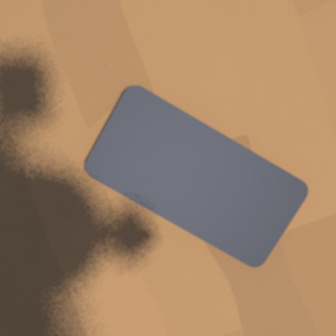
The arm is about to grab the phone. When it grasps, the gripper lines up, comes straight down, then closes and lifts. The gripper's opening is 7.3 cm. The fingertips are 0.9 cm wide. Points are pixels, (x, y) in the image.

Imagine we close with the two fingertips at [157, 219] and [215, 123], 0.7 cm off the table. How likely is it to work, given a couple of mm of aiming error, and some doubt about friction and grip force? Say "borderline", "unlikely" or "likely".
borderline
